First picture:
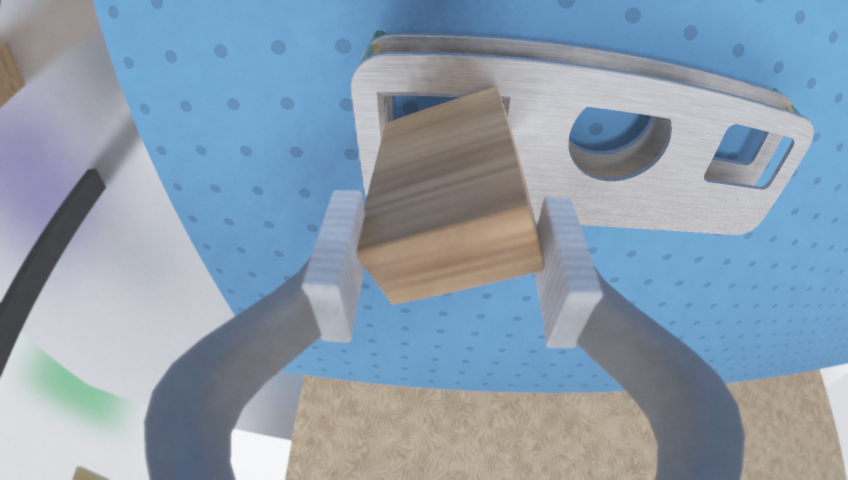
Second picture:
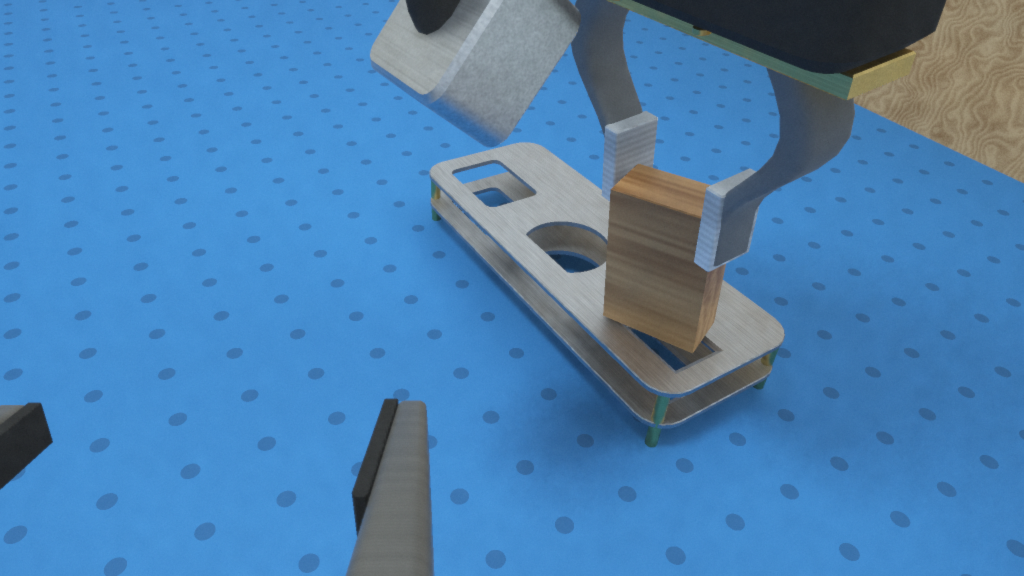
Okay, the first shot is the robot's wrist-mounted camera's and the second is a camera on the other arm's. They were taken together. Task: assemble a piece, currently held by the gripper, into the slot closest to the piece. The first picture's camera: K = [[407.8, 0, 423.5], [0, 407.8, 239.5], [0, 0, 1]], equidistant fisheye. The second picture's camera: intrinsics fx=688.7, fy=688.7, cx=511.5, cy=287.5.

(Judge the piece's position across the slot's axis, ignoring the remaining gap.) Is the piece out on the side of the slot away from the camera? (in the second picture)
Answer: Yes
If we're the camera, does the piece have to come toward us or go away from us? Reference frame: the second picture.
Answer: toward us
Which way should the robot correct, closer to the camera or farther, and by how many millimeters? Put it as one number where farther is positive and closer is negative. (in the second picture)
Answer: -1.6 mm
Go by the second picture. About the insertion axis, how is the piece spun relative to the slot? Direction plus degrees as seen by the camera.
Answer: CCW 22°
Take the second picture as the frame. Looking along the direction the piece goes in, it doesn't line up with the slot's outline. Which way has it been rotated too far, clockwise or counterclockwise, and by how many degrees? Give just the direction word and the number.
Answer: counterclockwise 22
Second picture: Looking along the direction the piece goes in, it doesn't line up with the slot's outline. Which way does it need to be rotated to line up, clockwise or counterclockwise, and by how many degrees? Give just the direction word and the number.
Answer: clockwise 22
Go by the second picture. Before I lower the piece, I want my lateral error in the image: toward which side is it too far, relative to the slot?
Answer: The left.
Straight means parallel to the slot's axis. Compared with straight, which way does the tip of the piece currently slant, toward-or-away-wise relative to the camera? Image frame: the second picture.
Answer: Away from the camera
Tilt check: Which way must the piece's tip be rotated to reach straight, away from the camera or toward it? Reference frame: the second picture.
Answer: The tip must be rotated 3° toward the camera.
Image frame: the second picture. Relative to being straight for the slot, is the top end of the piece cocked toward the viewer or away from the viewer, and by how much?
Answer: Toward the viewer, 3°
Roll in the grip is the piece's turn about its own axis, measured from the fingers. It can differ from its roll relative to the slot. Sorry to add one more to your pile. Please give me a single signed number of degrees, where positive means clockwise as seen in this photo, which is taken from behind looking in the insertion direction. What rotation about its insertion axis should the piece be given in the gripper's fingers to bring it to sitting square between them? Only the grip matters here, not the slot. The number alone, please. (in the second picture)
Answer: 22
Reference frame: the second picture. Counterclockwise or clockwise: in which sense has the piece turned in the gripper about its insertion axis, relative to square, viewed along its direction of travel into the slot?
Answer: Counterclockwise
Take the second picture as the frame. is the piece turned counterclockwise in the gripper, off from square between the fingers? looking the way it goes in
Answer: yes
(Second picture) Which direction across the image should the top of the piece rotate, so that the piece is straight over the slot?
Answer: Right
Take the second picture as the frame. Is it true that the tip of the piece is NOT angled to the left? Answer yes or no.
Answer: yes
